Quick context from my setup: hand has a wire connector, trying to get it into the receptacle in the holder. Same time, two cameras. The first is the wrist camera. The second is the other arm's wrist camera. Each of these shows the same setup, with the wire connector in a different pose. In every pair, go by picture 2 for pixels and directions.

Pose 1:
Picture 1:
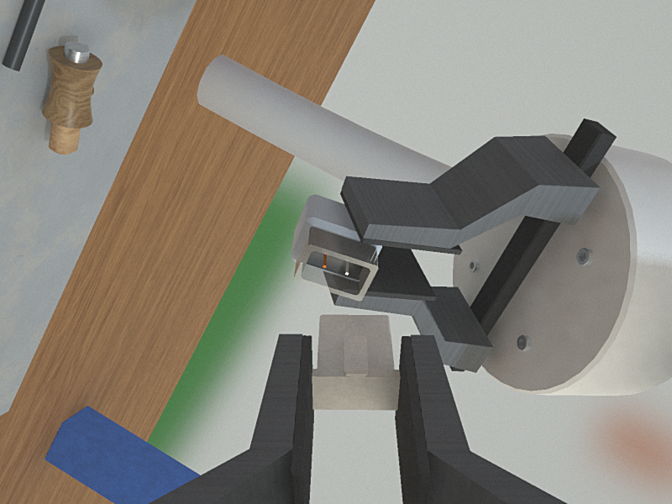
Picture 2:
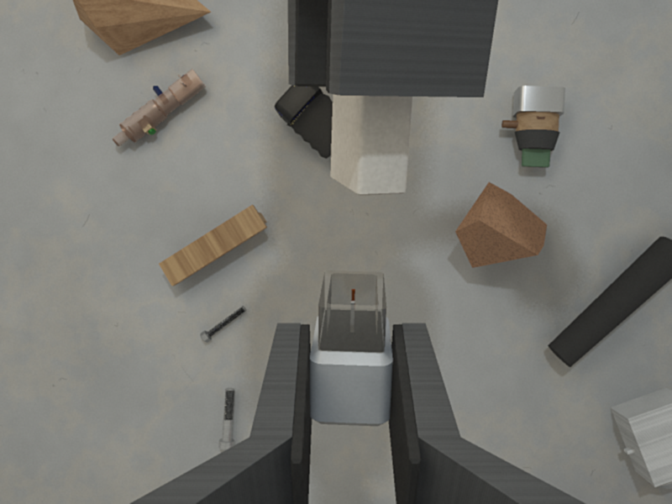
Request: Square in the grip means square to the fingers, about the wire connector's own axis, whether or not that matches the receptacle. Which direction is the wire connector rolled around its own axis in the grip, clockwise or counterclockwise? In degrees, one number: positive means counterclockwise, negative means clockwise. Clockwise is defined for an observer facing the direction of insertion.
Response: 0.0
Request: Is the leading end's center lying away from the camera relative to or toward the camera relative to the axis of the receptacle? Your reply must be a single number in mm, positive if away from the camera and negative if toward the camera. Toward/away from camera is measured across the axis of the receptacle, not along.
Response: -4
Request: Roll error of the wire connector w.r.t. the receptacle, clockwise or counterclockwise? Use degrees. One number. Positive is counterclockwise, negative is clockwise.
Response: 20.7
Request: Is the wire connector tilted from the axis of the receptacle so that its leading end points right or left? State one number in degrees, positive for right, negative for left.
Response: -1.2
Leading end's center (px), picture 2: (366, 185)
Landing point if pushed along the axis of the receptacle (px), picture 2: (362, 297)

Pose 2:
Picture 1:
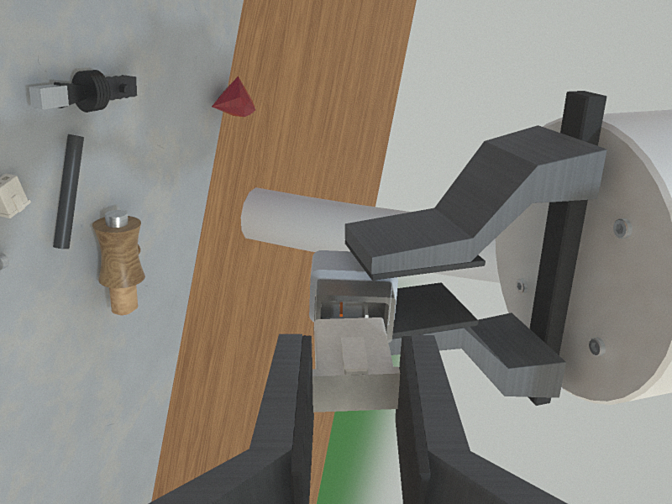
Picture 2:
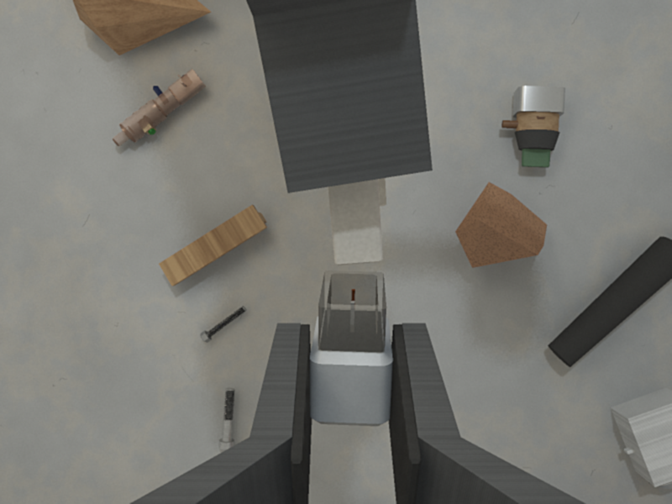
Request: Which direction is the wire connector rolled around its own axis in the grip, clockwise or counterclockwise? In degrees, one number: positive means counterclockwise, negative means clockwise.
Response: -0.2
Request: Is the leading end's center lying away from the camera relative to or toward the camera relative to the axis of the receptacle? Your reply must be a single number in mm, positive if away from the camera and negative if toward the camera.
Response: 1
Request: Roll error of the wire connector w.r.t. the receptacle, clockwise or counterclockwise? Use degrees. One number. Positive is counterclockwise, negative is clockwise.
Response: 2.5
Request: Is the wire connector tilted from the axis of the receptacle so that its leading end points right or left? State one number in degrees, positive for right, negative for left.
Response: 5.4
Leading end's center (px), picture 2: (357, 248)
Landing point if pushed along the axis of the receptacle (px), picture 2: (356, 285)

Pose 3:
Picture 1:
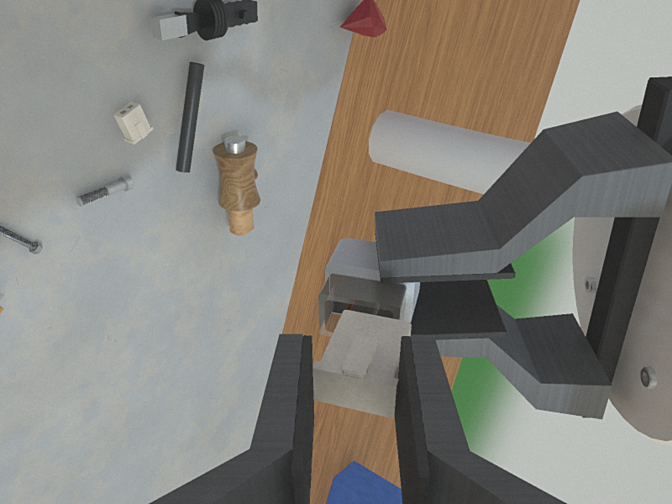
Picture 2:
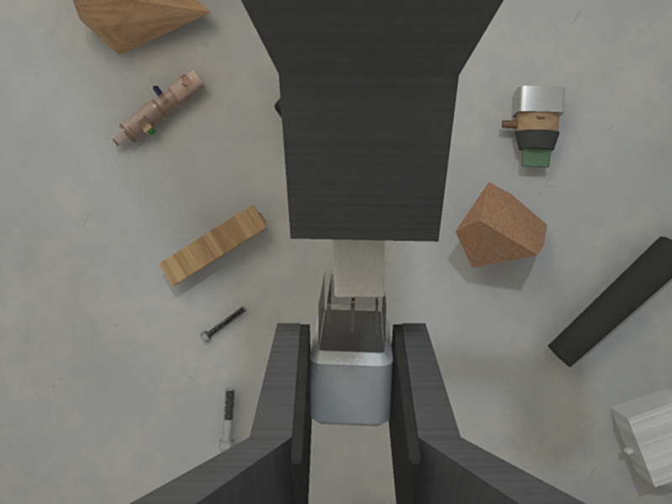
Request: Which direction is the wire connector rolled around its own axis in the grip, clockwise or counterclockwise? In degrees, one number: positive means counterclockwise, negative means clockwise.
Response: 0.5
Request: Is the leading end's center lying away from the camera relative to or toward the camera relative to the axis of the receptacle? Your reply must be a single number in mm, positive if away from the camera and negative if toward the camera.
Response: -5
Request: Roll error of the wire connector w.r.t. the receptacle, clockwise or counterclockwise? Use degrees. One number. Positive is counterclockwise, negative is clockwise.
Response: 0.0
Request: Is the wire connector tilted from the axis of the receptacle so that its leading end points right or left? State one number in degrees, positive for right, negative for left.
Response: 2.0
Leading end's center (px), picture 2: (359, 282)
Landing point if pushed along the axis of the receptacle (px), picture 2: (359, 298)

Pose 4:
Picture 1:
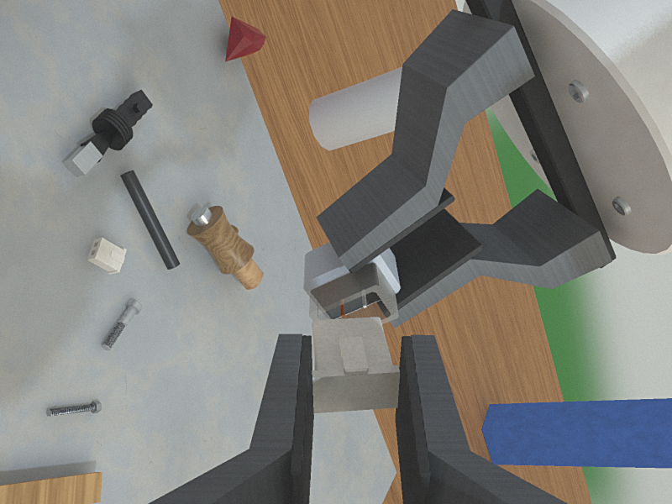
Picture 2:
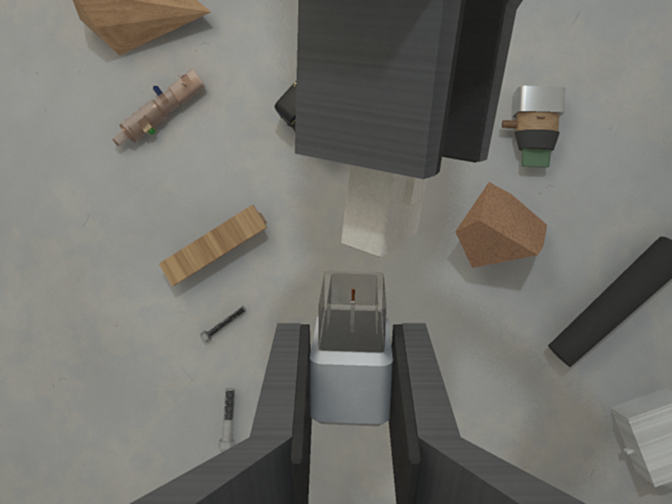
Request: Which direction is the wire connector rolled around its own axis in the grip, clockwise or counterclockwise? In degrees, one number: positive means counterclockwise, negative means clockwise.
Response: 0.5
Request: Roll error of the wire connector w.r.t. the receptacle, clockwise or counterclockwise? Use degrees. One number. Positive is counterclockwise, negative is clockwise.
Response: -29.2
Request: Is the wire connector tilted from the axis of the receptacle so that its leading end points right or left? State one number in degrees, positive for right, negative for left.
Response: -5.6
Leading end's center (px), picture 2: (380, 238)
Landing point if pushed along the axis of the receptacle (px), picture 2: (378, 288)

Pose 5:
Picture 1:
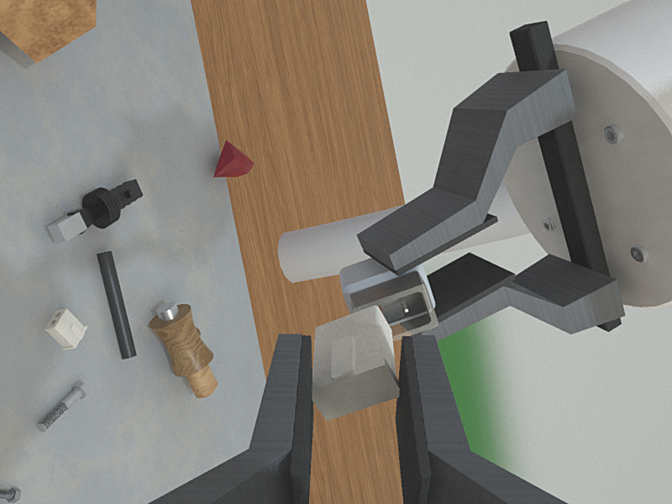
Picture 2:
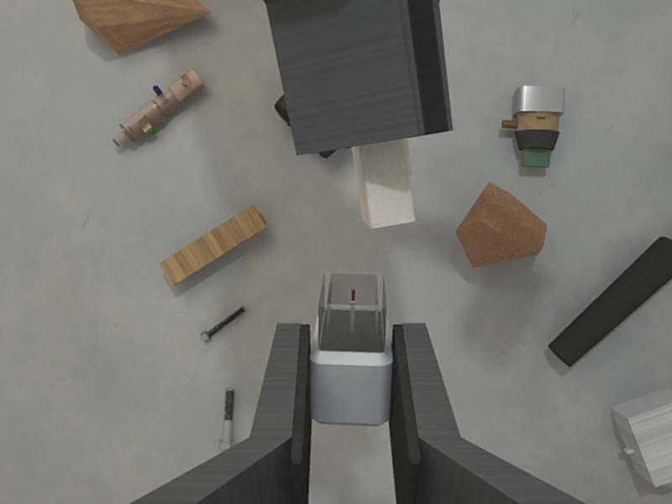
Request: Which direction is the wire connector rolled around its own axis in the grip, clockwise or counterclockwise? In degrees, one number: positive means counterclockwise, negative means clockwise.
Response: 26.3
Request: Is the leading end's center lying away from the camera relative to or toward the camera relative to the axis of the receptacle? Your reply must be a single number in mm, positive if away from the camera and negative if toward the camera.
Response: 10
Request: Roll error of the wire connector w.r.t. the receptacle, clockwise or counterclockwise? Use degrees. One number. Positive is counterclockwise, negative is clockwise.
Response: 7.0
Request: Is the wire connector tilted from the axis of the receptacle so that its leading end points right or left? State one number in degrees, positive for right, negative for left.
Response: 10.4
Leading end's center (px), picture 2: (387, 222)
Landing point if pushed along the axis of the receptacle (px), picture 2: (385, 271)
